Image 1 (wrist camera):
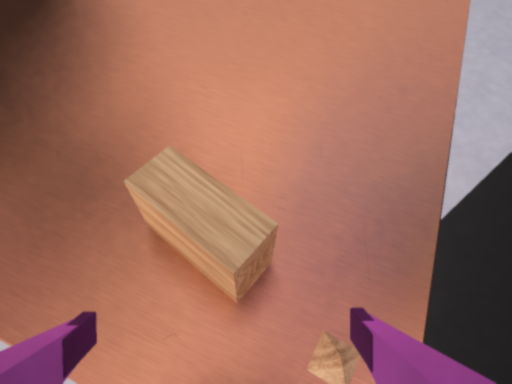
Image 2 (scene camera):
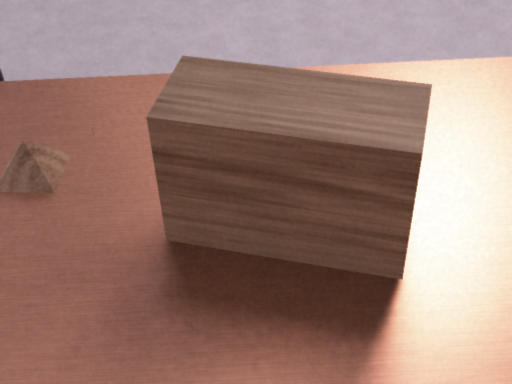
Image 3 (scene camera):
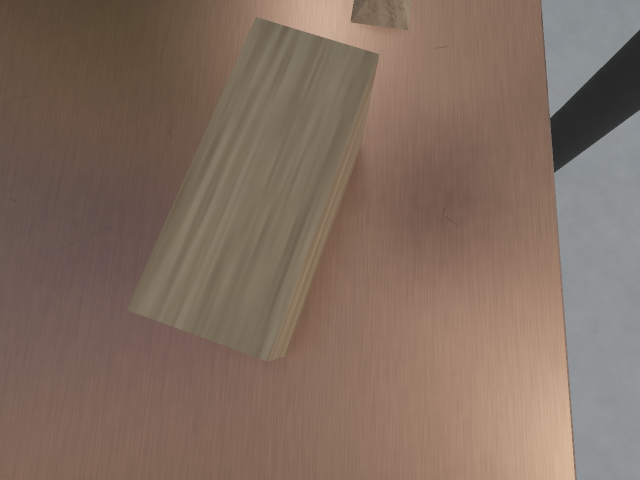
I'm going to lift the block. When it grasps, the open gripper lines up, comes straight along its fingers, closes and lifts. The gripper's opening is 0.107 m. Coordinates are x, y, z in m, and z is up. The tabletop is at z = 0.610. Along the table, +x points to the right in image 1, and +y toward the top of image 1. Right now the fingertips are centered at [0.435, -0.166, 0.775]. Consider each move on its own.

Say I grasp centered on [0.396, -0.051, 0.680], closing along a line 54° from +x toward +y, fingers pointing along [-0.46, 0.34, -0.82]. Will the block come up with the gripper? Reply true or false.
true

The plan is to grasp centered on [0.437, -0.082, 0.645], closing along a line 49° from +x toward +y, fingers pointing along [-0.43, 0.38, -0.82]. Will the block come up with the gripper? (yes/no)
yes

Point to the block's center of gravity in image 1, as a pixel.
[203, 224]

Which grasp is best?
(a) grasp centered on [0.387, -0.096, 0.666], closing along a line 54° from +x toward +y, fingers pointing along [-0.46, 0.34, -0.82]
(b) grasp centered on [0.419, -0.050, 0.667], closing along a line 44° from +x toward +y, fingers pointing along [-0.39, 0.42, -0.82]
(b)

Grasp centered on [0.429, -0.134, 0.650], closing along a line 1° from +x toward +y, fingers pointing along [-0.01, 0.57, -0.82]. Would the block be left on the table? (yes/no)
yes

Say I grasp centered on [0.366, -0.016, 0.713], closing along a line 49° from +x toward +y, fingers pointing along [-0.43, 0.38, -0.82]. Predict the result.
The fingers miss it, and close on air.
